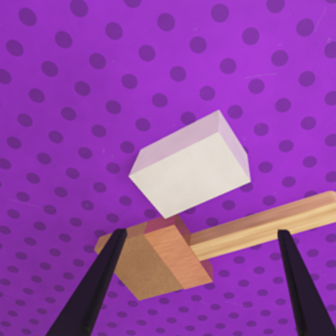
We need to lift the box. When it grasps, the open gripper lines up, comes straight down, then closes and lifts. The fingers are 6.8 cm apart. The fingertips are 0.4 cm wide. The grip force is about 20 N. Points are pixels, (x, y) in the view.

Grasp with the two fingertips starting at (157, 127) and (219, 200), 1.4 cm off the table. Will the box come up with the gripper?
Yes
